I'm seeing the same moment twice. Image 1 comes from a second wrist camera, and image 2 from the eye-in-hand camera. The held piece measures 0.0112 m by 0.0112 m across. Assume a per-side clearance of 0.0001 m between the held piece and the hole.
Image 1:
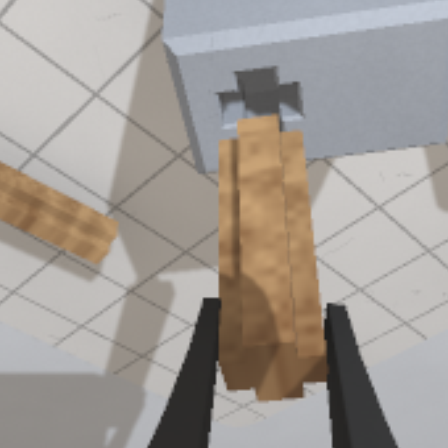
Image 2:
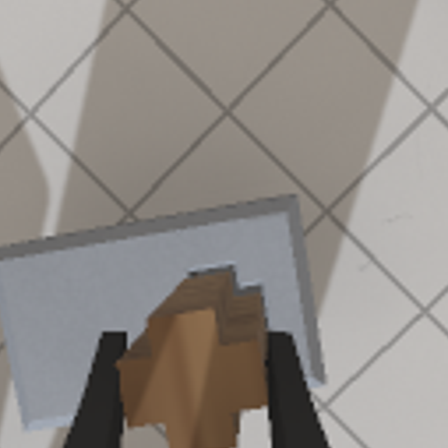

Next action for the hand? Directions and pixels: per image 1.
It's lined up and straight, so slide it straight in.
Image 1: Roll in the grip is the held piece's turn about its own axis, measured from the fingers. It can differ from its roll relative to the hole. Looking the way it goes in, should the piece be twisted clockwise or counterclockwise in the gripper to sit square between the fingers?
It should be twisted clockwise in the gripper.
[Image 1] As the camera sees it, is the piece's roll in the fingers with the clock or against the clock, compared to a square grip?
against the clock
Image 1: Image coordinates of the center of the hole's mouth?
[259, 106]
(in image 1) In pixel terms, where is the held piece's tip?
[262, 150]
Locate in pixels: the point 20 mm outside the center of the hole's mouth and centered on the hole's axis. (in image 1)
[265, 203]
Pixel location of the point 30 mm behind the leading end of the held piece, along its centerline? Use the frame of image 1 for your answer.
[272, 327]
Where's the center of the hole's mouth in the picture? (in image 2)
[219, 313]
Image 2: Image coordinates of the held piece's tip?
[215, 323]
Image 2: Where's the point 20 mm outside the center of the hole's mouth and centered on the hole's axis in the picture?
[210, 337]
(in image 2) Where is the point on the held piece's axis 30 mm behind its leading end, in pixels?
[197, 370]
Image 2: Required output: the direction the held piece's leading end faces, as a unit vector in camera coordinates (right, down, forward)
[0.08, -0.16, 0.98]
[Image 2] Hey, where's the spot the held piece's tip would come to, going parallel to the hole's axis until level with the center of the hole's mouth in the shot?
[219, 313]
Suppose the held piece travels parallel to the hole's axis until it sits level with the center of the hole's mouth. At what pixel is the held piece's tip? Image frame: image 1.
[260, 106]
